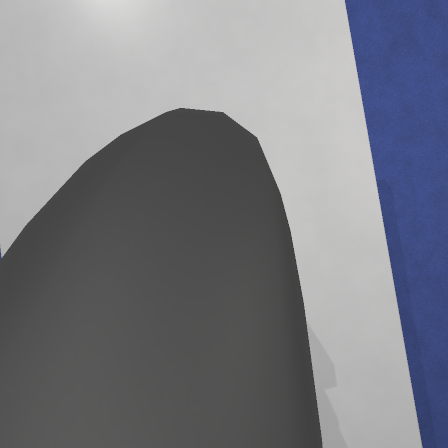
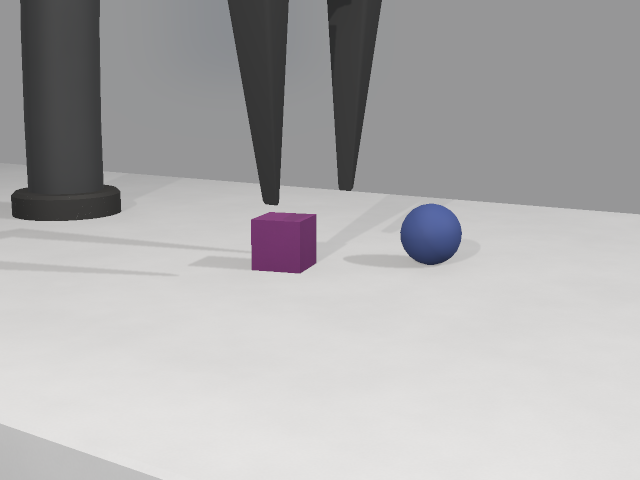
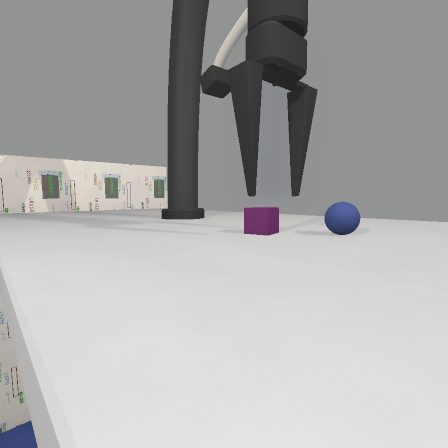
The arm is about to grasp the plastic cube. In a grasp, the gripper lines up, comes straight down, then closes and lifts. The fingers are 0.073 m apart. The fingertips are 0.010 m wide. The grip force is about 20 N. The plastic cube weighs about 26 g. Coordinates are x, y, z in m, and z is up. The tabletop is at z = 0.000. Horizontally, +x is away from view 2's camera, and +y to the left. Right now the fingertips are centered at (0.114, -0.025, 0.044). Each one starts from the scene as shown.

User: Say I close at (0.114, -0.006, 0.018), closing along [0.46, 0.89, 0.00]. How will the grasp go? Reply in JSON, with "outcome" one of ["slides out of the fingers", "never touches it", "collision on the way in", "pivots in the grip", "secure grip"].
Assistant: {"outcome": "secure grip"}

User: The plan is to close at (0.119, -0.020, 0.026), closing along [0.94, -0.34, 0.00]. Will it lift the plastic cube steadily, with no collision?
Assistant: Yes.

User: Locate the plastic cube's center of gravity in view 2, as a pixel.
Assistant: (284, 241)

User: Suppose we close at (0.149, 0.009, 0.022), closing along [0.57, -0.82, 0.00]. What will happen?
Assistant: The fingers miss it, and close on air.

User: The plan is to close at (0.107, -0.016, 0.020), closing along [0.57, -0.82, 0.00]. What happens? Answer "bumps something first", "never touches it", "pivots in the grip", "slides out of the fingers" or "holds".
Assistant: slides out of the fingers

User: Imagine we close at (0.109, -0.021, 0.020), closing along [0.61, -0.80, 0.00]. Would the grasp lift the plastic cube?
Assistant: No.

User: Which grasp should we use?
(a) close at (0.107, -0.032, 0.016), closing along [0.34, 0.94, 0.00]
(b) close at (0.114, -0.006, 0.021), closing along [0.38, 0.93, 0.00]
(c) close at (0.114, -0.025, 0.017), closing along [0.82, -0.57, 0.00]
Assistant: (b)

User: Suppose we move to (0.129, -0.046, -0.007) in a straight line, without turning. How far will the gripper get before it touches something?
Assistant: About 0.049 m

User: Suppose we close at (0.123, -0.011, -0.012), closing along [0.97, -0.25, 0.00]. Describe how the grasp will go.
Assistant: A finger hits the table on the way in.

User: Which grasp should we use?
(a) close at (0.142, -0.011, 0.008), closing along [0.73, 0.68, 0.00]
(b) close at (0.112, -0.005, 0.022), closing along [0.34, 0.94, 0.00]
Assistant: (b)

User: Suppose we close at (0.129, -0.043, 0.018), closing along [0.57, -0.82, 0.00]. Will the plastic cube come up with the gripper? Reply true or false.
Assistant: false
